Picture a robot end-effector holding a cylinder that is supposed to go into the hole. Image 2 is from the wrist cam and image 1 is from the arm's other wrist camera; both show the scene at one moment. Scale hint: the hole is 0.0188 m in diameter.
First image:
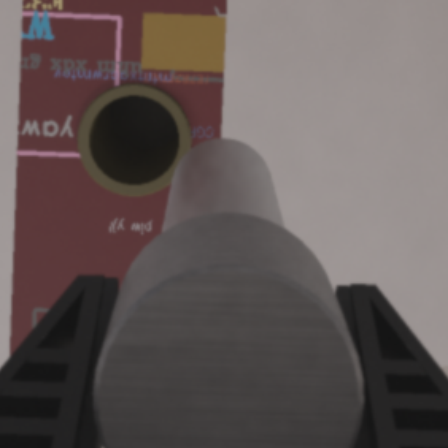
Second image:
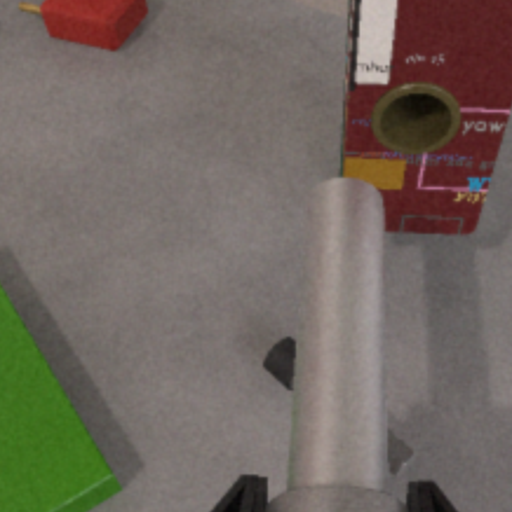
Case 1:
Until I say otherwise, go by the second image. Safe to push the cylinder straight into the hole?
No. Shift the cylinder 17.7 mm to the right and 4.2 mm away from the viewer. Then guide it straight in.
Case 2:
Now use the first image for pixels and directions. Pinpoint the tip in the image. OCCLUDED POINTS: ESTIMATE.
[222, 188]
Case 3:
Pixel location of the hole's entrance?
[134, 140]
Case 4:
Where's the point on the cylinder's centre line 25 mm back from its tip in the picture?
[223, 221]
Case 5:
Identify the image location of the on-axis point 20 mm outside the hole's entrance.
[126, 157]
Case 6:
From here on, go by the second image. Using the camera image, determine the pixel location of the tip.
[344, 205]
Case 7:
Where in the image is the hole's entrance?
[415, 122]
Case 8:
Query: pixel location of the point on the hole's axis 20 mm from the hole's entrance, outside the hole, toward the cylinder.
[419, 176]
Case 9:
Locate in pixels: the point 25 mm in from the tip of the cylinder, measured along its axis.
[342, 292]
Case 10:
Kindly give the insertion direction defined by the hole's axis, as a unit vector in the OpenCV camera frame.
[0.02, -0.81, 0.59]
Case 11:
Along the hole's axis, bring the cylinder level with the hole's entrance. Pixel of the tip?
[347, 111]
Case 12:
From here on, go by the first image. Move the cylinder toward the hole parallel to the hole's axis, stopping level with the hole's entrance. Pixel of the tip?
[221, 155]
